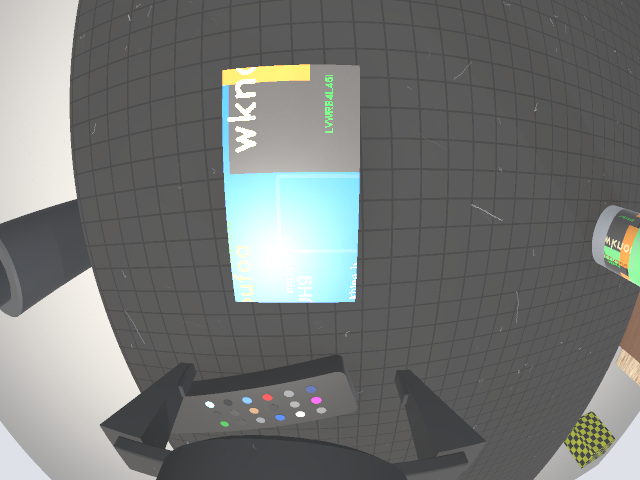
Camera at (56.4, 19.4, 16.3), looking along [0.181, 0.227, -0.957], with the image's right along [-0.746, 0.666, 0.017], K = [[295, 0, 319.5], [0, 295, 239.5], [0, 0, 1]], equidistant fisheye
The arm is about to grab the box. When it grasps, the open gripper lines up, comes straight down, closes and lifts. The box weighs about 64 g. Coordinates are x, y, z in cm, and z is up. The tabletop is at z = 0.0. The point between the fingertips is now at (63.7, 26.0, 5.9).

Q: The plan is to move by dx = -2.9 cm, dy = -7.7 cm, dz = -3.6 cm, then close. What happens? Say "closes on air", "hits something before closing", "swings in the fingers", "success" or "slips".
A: hits something before closing

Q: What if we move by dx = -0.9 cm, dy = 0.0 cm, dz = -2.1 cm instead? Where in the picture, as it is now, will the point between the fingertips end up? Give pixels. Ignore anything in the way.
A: (307, 341)

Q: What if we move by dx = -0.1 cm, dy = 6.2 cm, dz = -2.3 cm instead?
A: (366, 401)

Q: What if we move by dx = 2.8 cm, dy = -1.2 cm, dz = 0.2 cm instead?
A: (236, 390)

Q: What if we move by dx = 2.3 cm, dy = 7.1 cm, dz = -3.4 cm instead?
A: (345, 411)

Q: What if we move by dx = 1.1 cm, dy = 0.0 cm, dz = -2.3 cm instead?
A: (280, 358)

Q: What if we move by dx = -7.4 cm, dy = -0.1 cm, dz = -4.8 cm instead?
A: (394, 242)

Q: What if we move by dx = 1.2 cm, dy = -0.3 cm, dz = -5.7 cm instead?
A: (282, 321)

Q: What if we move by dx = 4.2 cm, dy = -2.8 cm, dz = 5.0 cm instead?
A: (161, 458)
